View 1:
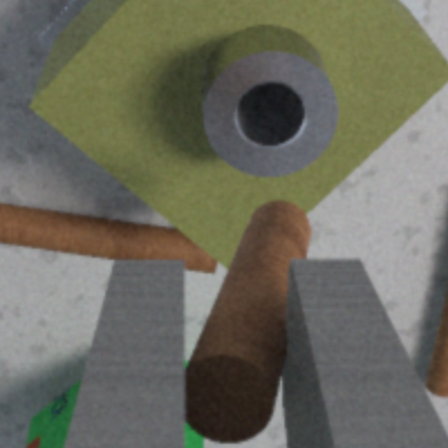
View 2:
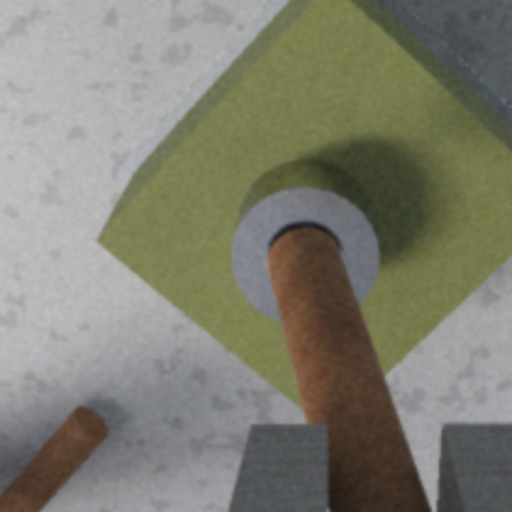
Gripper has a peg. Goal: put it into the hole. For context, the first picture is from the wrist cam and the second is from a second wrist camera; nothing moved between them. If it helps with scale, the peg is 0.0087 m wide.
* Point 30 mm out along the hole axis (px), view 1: (289, 203)
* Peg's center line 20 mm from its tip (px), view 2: (334, 361)
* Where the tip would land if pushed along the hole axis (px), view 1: (267, 164)
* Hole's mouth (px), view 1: (271, 115)
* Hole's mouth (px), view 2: (305, 258)

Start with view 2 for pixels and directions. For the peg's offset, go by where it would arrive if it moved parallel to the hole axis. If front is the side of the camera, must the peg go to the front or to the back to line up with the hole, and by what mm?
To the back, 8.2 mm.

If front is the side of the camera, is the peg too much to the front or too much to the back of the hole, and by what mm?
Too much to the front, 8.2 mm.
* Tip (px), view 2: (303, 259)
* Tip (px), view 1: (279, 231)

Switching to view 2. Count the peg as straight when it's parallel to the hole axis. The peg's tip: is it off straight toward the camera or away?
Toward, by 11°.

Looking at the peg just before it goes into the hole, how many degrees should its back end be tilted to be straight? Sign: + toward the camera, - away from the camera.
+11°
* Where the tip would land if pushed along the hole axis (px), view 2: (306, 202)

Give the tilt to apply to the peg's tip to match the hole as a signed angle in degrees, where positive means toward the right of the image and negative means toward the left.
+11°

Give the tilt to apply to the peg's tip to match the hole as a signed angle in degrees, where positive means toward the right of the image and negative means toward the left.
+11°
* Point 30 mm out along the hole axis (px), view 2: (300, 351)
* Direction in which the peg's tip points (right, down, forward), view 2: [-0.18, -0.57, 0.80]
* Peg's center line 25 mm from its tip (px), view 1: (259, 293)

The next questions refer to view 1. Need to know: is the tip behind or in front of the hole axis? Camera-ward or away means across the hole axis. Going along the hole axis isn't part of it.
Behind
